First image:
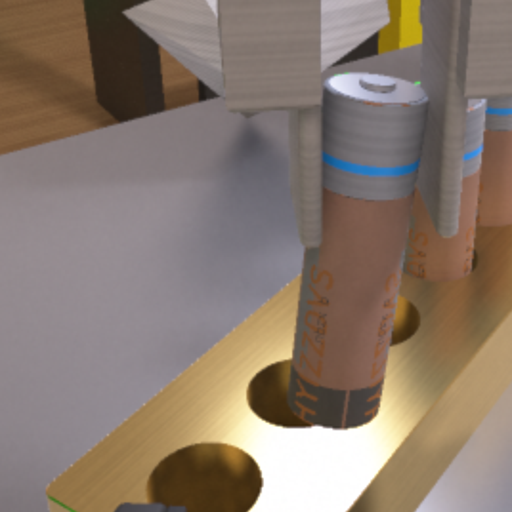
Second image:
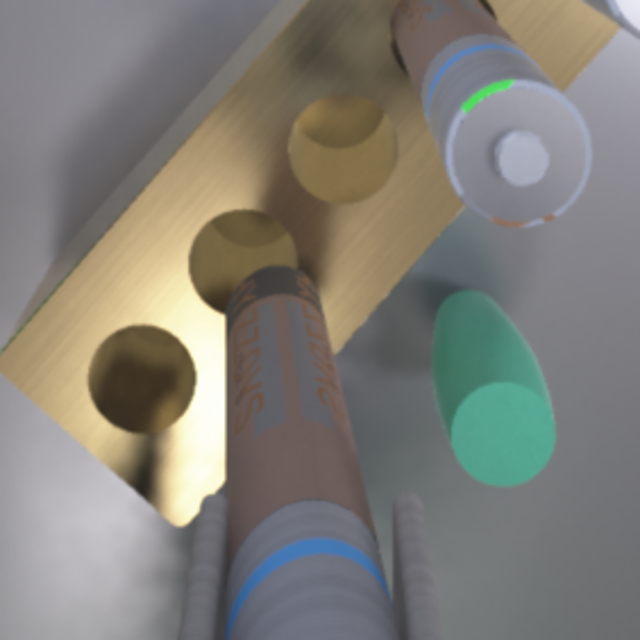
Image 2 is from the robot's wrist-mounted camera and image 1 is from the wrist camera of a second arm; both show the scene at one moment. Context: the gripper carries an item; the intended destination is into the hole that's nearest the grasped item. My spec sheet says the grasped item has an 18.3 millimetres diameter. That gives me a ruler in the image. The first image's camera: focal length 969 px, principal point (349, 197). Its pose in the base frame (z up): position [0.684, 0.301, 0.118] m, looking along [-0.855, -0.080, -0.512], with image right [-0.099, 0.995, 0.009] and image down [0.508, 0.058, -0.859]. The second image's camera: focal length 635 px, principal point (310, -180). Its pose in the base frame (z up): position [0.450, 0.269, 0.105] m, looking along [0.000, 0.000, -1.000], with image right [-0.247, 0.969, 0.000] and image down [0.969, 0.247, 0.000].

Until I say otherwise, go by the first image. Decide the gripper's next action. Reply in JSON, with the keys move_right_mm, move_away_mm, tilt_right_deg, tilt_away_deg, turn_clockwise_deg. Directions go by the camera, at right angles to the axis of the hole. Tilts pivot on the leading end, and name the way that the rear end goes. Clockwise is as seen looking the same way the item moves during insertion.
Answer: {"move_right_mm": -7.0, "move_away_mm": 6.8, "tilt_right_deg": -7, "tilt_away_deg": -8, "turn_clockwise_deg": 0}
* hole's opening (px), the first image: (298, 392)
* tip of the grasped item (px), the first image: (333, 402)
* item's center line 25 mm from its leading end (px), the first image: (348, 292)
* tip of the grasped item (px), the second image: (273, 316)
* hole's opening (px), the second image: (243, 264)
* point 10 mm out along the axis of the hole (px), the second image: (236, 303)
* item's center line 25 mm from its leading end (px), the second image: (286, 425)
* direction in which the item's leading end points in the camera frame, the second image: [-0.13, 0.12, 0.98]
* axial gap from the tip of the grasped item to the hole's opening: 3 mm
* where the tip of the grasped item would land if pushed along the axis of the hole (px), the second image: (274, 303)
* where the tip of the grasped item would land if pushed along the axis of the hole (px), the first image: (333, 414)
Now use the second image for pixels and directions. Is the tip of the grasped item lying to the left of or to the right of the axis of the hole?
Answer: right
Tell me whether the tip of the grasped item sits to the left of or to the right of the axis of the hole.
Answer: right
